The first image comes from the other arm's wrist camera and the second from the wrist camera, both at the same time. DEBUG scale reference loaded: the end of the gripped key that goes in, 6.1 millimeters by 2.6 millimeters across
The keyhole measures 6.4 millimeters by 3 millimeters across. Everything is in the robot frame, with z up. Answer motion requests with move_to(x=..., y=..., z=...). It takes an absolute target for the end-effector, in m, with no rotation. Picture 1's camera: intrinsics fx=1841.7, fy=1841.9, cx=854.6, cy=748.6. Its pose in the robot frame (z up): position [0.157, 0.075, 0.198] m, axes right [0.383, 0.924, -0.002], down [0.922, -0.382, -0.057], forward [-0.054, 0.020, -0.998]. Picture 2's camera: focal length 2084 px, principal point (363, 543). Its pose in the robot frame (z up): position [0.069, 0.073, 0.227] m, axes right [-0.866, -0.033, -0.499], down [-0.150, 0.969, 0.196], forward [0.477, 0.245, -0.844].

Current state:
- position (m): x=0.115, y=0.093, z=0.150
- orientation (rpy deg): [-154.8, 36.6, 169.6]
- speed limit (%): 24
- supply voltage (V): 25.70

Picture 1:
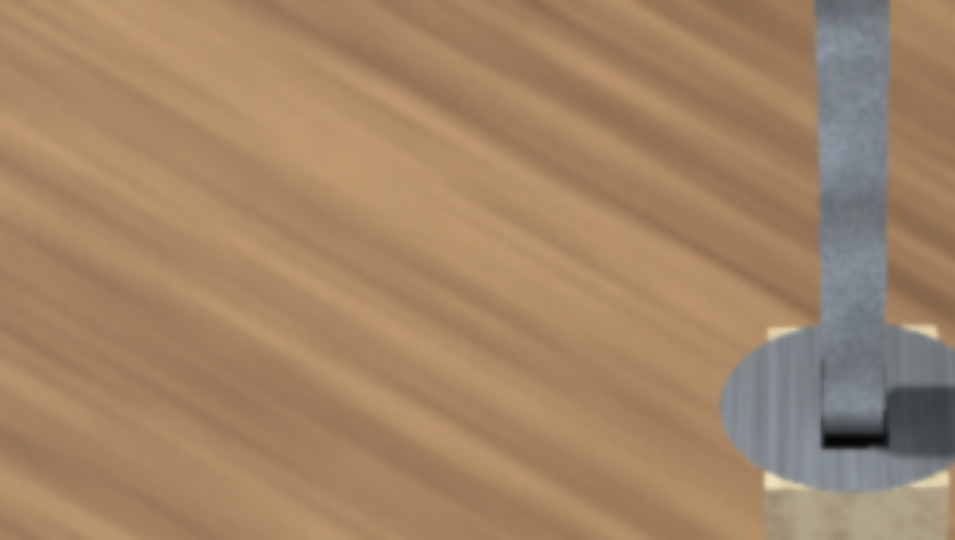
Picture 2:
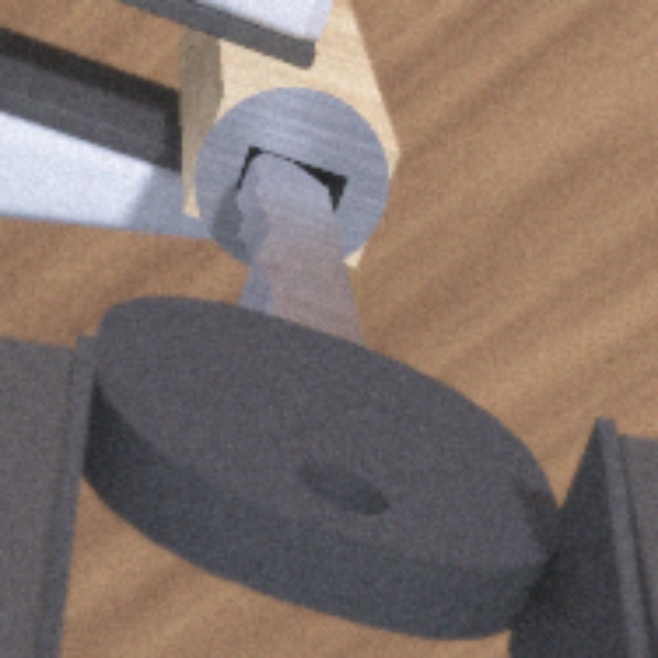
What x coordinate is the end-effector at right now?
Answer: 0.115 m
